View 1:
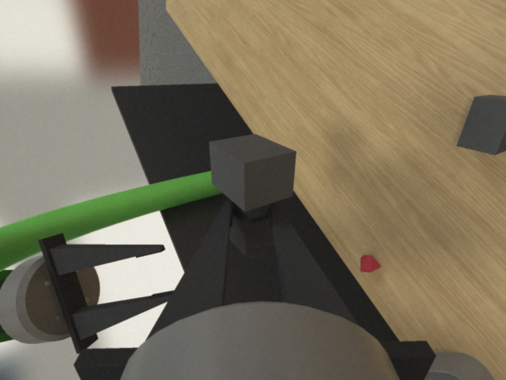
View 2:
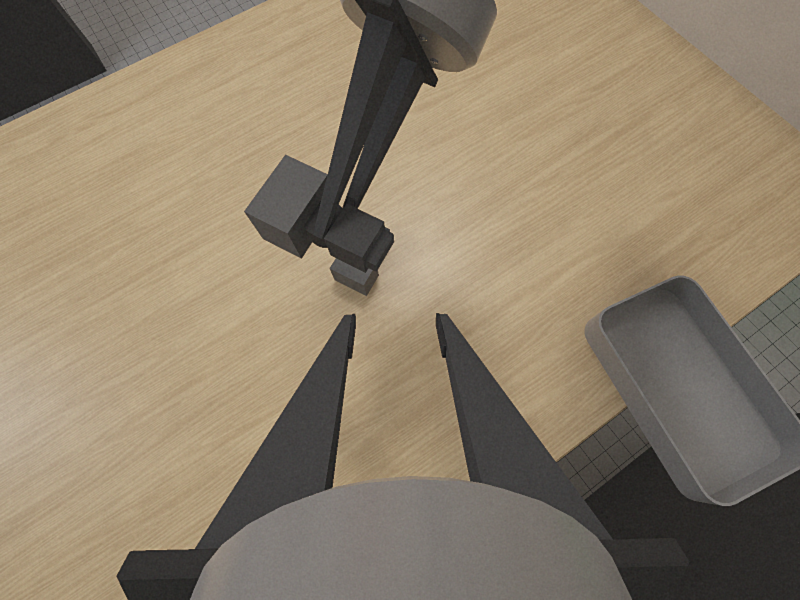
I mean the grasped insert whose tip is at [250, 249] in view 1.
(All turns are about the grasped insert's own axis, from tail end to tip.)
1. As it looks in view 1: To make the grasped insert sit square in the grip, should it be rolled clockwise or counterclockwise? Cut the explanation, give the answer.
clockwise
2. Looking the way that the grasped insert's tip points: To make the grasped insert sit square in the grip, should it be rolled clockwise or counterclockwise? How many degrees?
31° clockwise
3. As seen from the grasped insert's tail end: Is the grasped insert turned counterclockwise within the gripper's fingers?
yes
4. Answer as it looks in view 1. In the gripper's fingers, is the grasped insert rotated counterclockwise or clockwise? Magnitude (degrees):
31° counterclockwise
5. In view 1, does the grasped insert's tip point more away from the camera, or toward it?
away
